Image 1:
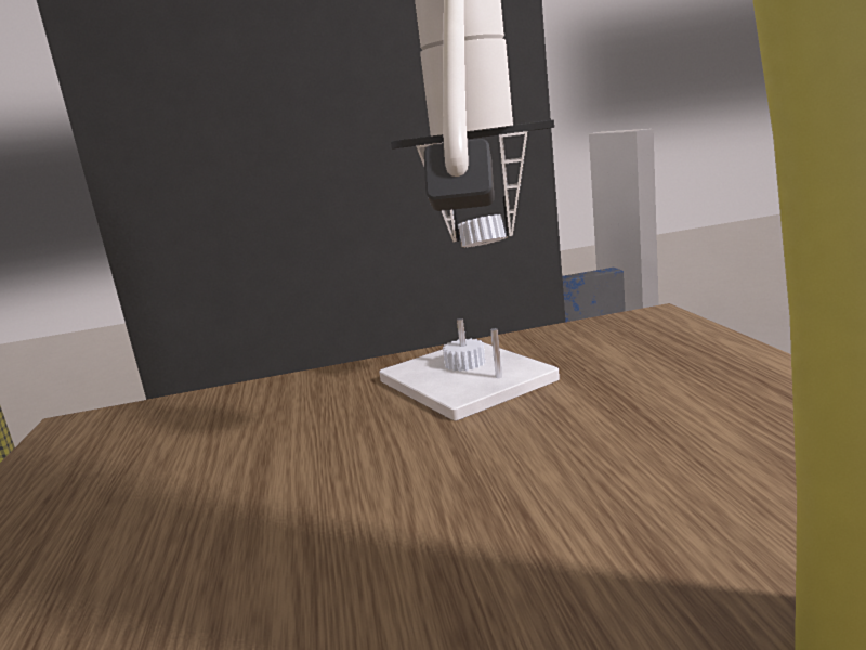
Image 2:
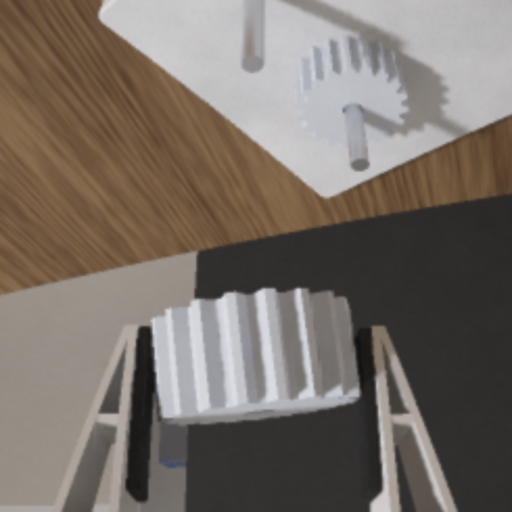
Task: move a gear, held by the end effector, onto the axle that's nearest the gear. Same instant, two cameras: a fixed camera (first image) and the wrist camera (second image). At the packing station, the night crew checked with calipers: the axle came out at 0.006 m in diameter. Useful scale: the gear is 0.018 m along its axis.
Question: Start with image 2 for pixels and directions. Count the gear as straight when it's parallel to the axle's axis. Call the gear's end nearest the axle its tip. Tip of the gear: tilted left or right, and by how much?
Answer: Left by 7°

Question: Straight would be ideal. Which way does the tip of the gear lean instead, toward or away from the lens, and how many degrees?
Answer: Toward the lens, 15°

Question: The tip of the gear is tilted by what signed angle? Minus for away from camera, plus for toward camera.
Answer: +15°

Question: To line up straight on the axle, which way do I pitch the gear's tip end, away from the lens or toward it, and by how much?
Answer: Away from the lens, 15°
